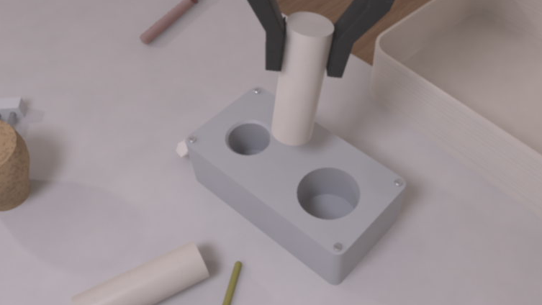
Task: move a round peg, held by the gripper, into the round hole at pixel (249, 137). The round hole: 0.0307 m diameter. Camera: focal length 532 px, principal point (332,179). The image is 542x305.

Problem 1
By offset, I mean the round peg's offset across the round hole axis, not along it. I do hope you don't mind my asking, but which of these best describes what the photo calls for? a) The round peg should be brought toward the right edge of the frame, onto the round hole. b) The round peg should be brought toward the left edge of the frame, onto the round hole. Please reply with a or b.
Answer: b
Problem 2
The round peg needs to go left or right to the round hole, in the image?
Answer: Left
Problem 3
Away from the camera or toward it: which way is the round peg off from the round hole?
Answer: toward
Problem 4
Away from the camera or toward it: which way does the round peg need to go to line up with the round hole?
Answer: away
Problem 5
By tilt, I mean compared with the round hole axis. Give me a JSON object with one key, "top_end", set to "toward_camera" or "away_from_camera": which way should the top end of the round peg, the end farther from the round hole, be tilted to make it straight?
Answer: {"top_end": "toward_camera"}
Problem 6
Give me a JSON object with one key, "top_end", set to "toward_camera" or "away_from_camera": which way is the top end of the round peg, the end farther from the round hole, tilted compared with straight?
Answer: {"top_end": "away_from_camera"}
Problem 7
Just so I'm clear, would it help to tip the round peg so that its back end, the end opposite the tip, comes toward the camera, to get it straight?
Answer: Yes
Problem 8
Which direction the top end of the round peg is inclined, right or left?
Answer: It is inclined to the right.
